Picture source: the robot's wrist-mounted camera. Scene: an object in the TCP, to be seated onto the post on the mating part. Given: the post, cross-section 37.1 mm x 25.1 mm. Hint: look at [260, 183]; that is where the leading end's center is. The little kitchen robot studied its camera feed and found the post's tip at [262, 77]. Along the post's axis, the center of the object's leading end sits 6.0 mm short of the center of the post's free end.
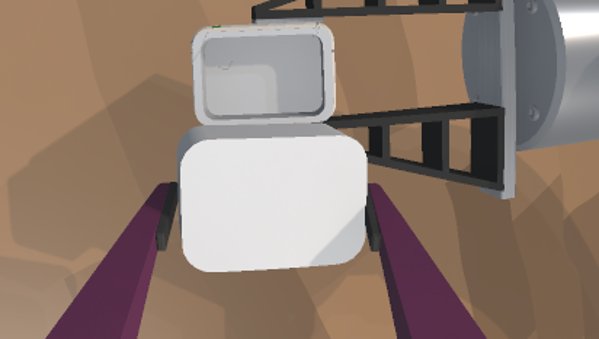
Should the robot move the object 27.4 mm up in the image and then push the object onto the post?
No. Tilt the object's back end 10.4° left, pivoting on its leading end. Turn it 2.3° counterclockwise, as seen from its back end. Then make that move, and slide it straight on.
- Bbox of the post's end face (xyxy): [191, 27, 333, 126]
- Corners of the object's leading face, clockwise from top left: [176, 125], [341, 121], [339, 235], [179, 243]
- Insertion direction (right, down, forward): [0.00, -0.03, 1.00]
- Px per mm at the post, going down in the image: 3.7
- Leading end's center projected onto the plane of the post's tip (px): [261, 178]
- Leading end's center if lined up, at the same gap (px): [262, 79]
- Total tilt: 10.4°
